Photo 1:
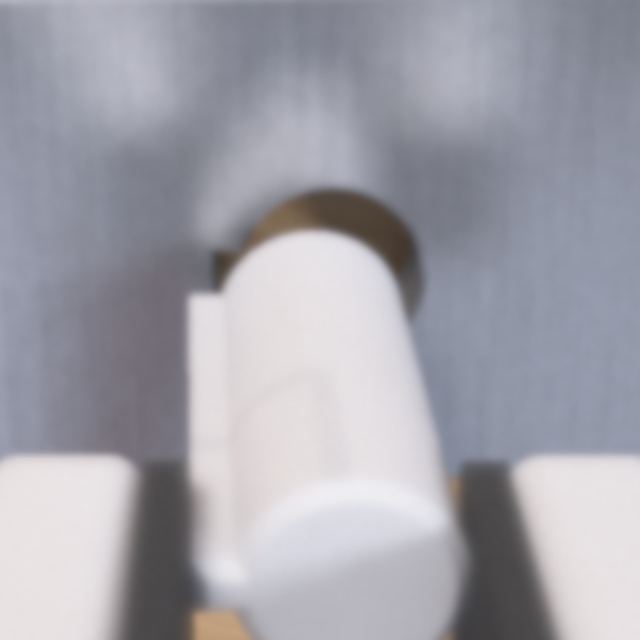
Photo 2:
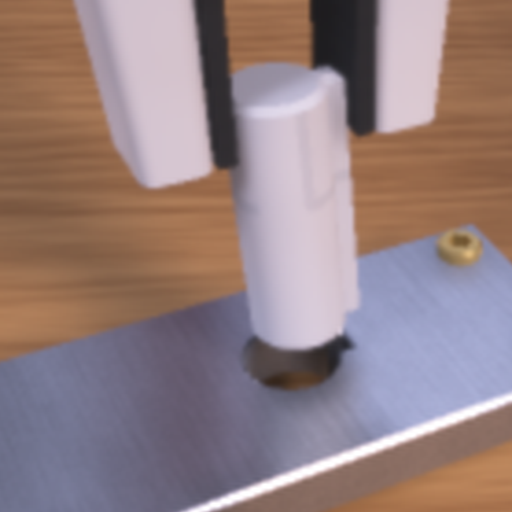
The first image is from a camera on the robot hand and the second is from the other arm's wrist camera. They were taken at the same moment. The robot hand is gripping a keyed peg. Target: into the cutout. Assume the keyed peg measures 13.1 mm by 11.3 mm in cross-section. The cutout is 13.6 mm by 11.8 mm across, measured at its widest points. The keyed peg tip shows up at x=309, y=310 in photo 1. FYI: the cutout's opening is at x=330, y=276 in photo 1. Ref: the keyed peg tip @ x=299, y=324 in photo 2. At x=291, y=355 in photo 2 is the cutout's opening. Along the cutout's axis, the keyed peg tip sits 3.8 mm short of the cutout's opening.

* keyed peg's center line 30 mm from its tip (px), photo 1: x=352, y=587
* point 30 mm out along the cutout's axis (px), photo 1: x=357, y=506
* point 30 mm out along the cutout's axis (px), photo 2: x=278, y=132
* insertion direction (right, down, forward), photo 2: [-0.03, 0.68, 0.73]
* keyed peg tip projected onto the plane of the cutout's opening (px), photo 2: x=300, y=348
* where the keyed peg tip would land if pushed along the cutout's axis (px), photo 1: x=307, y=287
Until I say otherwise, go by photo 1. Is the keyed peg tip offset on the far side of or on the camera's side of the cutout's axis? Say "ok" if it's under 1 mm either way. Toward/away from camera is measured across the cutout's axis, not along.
ok
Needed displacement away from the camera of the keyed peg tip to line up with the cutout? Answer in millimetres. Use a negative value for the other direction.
-0.6
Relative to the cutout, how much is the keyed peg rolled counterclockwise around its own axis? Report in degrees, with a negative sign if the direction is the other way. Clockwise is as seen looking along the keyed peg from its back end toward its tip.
-0.9
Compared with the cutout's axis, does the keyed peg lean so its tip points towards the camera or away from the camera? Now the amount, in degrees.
towards, 3.0 deg
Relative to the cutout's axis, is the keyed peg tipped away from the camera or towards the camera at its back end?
away
